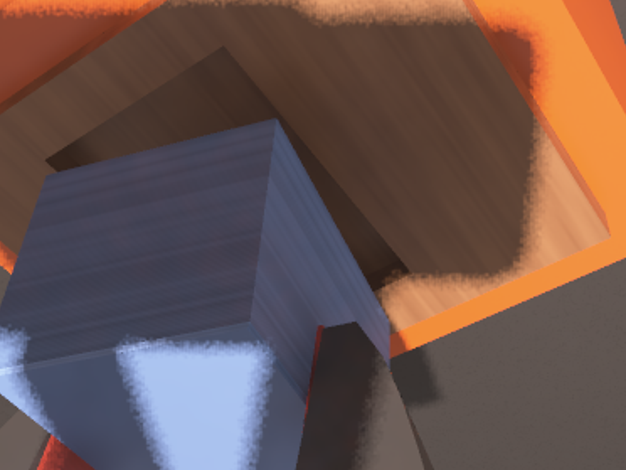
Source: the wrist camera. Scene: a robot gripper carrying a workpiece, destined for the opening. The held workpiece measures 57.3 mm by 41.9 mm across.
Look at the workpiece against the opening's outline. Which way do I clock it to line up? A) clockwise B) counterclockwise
B
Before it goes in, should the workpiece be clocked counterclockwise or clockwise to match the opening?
counterclockwise
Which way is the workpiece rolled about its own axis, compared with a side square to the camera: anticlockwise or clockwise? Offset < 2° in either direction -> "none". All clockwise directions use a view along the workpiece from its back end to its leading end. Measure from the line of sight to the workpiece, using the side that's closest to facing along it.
Anticlockwise
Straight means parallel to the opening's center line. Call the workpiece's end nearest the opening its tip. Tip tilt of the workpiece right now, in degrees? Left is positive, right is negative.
+5°
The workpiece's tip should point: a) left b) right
b
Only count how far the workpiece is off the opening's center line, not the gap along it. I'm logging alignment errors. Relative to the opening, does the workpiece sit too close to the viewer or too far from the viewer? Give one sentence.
It sits too far from the viewer.
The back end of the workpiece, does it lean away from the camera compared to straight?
Yes
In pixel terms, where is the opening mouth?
(235, 219)
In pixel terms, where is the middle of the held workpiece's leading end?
(234, 253)
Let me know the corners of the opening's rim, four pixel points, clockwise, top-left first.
(44, 160), (223, 45), (412, 273), (245, 351)
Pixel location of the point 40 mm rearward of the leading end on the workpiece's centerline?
(204, 448)
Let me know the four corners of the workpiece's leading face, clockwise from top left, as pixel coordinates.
(52, 174), (274, 119), (385, 318), (205, 352)
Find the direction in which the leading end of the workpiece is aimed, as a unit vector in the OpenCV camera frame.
[0.01, -0.77, 0.63]
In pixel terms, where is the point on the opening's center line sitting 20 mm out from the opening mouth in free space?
(216, 289)
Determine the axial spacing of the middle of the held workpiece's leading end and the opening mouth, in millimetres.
8.2 mm
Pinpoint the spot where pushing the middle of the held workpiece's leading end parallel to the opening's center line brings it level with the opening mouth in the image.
(241, 226)
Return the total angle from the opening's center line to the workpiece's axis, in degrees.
11°
